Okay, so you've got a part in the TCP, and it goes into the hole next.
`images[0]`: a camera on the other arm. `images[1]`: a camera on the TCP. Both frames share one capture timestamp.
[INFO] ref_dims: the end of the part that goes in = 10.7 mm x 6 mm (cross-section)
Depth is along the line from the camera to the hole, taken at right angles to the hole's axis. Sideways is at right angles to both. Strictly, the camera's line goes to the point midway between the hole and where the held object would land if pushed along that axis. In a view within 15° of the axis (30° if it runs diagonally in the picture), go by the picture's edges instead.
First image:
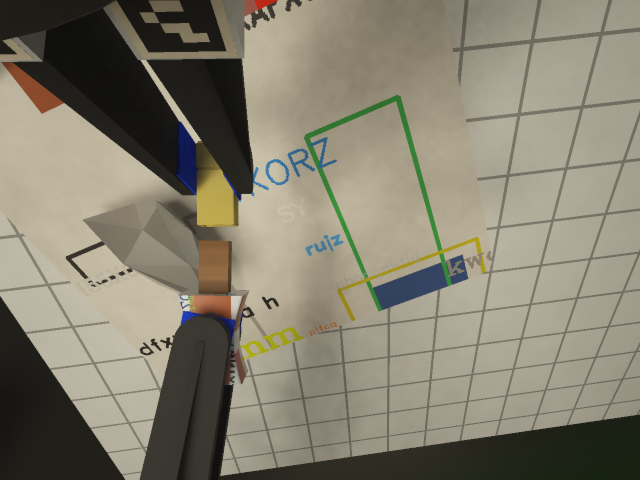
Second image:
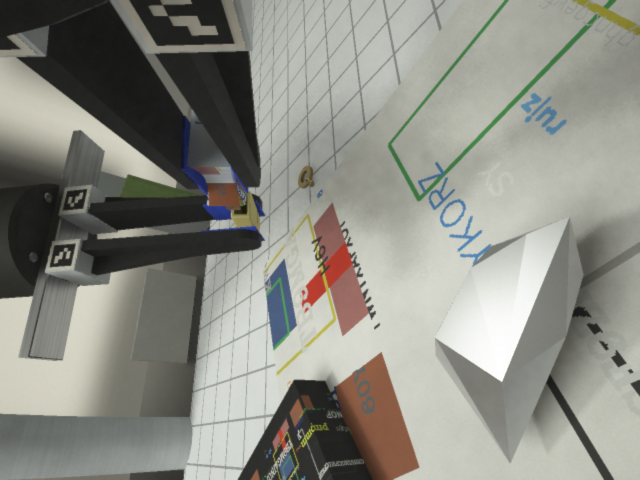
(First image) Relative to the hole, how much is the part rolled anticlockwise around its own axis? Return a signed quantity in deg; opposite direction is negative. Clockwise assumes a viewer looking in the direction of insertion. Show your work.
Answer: Across its leading end, its midline runs from (202, 240) to (229, 240)
Matched to the hole, that would run from (202, 240) to (229, 240)
So it's rolled about 0°
=> 0
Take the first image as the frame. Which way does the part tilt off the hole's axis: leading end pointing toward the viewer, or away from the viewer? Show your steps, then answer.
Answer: If it were straight, the part would be seen about 87° from end-on
It's seen about 91° from end-on
Its rear end leans 91 - 87 = 4° away from the viewer, so its leading end points toward the viewer
=> toward
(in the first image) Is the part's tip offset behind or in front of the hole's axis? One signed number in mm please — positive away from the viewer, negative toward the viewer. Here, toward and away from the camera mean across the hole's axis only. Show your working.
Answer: The first image: leading end at (215, 240), hole at (218, 225)
The second image: leading end at (234, 199), hole at (241, 204)
Let g be the gap along the axis, d the offset away from the first image's camera, and s the offset to the right in the first image
s ≈ -1.1 mm
In the first image it looks 5.6 mm out along the axis: 1.0 g + 0.1 d = 5.6
In the second image it looks -2.1 mm across the axis (right is positive): 0.82 d + 0.58 s = -2.1
Solving: g = 5.8 mm, d = -1.8 mm
=> -1.8
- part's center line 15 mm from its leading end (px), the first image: (215, 280)
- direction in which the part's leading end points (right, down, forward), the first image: [0.02, -1.00, 0.00]
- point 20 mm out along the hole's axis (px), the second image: (232, 183)
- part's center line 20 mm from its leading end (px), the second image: (227, 179)
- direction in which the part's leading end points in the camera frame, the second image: [-0.06, 0.33, 0.94]
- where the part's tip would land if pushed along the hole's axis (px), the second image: (236, 205)
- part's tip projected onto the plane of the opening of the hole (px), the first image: (215, 225)
